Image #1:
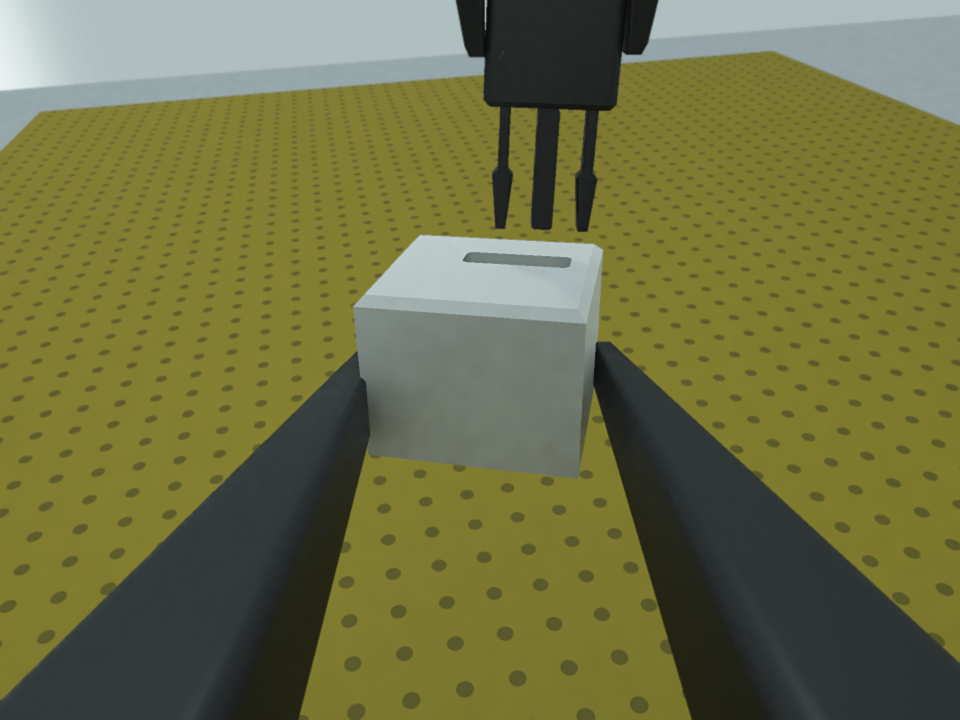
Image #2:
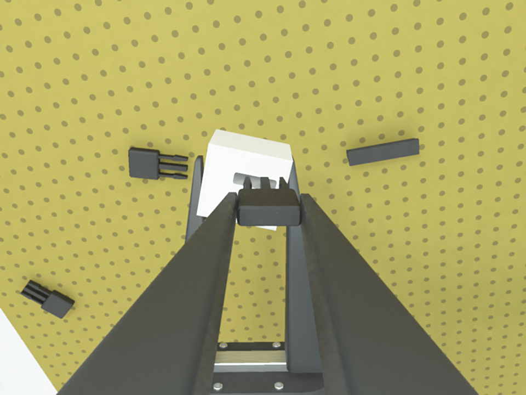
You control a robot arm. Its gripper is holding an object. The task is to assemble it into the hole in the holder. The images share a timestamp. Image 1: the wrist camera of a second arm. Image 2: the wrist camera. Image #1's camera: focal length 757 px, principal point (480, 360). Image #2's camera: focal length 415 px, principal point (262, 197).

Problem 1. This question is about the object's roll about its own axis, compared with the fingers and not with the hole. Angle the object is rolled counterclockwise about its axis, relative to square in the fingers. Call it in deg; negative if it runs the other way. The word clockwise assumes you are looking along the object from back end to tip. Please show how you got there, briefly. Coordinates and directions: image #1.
Across its tip, its midline runs from (495, 225) to (586, 229)
Square in the fingers, that would run from (495, 225) to (586, 229)
So it's rolled about 0°
Answer: 0

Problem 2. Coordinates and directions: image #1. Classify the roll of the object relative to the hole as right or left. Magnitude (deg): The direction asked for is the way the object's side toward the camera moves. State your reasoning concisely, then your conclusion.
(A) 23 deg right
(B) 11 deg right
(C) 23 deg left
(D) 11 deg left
Across its tip, its midline runs from (495, 225) to (586, 229)
Matched to the hole, that would run from (495, 223) to (586, 231)
So it's rolled about 11° right
Answer: B

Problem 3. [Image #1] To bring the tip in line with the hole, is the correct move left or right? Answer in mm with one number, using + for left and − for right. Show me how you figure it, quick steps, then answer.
Tip at (540, 227), hole at (517, 259)
Gap along the axis ≈ 5.5 mm
Pushed straight in, it lands at (540, 255)
Its miss has a component of 23.2 px right
Scale that way ≈ 5.35 px/mm
Offset = 23.2 / 5.35 = 4.3 mm
Answer: 4.3

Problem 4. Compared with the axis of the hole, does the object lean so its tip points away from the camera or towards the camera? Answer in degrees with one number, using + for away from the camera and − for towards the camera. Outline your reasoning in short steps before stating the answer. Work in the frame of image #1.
If it were straight, the object would be seen about 73° from end-on
It's seen about 76° from end-on
Its back end leans 76 - 73 = 3° away from the camera, so its tip points towards the camera
Answer: -3

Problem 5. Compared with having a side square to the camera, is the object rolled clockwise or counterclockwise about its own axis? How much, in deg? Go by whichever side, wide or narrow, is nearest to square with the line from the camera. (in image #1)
Counterclockwise, 4 deg

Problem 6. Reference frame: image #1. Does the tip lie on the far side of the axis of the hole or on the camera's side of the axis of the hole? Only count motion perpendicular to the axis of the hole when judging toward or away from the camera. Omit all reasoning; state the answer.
Far side

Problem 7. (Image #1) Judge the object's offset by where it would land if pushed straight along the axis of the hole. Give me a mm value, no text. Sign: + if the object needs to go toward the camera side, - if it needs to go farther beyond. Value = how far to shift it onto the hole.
2.5
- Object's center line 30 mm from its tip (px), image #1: (552, 52)
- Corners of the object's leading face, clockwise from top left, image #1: (495, 222), (585, 225), (587, 232), (495, 228)
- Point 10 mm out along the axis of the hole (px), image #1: (517, 206)
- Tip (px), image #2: (264, 181)
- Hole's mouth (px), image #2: (254, 182)
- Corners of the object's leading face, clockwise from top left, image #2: (245, 176), (283, 176), (283, 186), (245, 186)
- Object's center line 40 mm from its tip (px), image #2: (269, 214)
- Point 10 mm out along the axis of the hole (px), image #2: (254, 189)
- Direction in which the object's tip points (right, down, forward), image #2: [-0.04, -0.32, 0.95]
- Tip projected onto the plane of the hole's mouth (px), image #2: (264, 177)

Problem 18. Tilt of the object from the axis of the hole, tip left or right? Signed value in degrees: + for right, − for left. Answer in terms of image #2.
-3

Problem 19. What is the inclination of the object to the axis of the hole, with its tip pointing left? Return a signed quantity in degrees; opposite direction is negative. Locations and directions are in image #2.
3
